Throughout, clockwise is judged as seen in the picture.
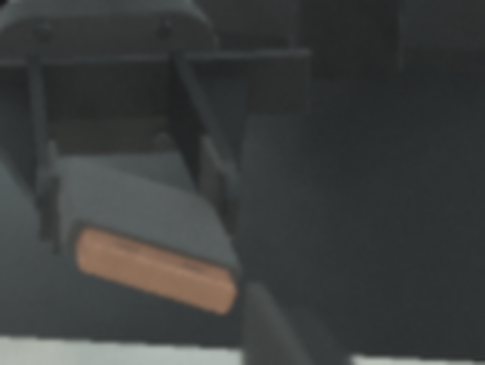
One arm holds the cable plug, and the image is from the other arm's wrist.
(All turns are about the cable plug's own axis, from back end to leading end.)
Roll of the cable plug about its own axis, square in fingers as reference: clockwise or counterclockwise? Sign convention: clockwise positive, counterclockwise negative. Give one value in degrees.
20
